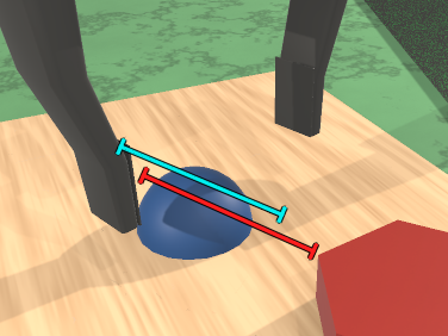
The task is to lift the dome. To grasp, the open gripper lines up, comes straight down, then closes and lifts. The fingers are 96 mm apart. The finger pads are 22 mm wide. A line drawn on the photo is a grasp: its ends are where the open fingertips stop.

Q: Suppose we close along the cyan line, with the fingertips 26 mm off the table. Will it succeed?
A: No
